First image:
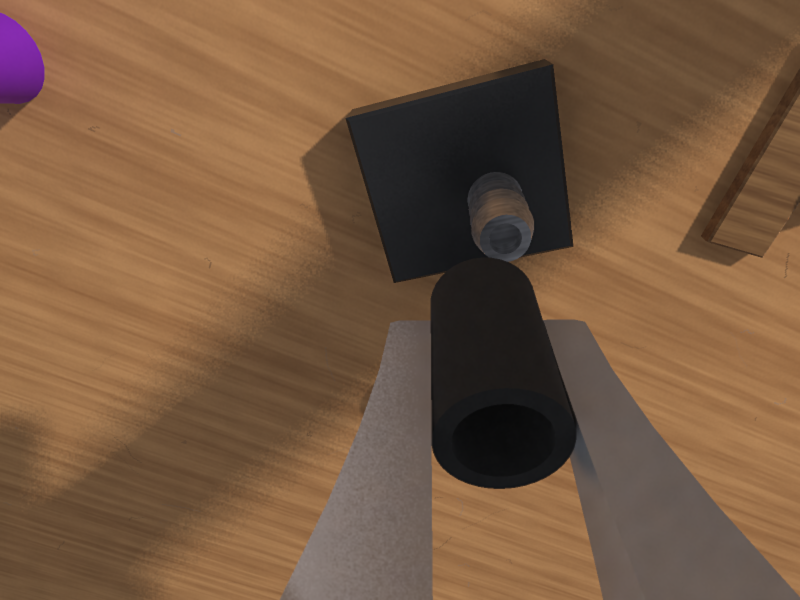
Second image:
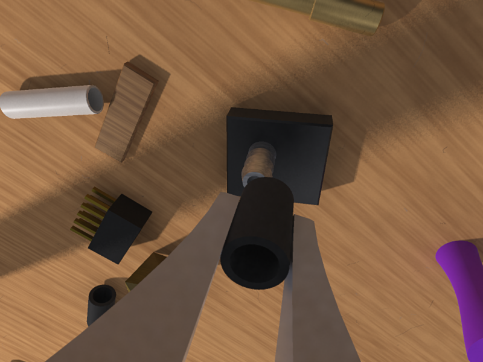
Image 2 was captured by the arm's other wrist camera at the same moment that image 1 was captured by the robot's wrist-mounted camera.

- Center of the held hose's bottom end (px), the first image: (482, 302)
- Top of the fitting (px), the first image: (505, 238)
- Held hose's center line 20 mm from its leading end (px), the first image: (492, 371)
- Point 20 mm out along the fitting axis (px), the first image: (516, 281)
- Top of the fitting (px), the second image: (254, 182)
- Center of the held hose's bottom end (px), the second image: (267, 199)
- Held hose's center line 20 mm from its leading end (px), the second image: (260, 232)
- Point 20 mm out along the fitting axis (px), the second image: (247, 211)
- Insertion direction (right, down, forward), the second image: [0.16, -0.55, 0.82]
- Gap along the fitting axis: 17.3 mm
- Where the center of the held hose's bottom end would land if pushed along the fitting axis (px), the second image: (271, 175)
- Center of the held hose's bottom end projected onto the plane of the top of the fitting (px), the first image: (476, 263)

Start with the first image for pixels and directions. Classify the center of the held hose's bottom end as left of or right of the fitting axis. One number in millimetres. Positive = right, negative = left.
-6.8

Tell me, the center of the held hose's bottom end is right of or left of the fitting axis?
Left

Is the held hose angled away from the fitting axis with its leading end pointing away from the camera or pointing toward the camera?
Toward

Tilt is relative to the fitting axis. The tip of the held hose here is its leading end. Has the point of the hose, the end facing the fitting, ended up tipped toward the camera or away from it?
Toward the camera

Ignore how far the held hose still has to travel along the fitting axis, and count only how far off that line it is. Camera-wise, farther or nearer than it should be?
Farther

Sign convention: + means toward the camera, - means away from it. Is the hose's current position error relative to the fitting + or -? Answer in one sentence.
The error is -.
